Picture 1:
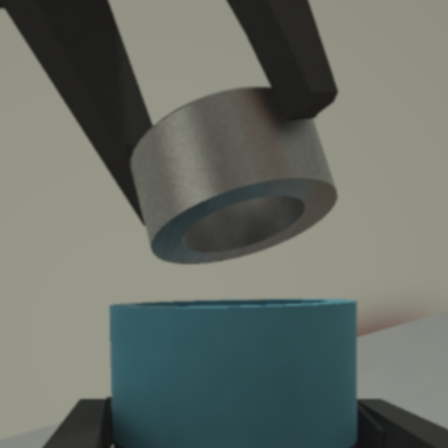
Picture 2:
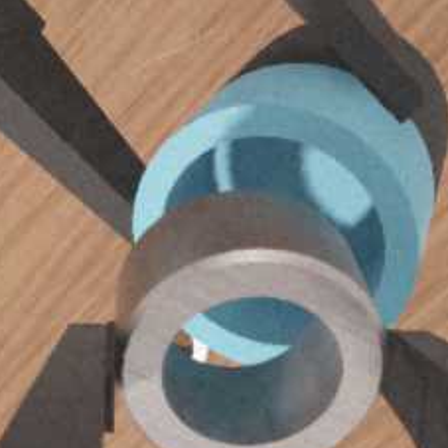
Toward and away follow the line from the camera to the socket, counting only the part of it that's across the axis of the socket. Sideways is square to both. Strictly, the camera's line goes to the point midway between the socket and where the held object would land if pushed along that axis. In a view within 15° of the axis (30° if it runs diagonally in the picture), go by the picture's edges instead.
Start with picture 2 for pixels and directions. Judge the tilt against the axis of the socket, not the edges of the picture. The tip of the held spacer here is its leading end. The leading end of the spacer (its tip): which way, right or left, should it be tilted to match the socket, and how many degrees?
Right, 21°
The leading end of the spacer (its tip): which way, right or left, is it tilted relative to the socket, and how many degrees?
Left, 21°
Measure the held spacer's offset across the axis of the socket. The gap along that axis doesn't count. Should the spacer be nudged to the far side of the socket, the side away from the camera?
No
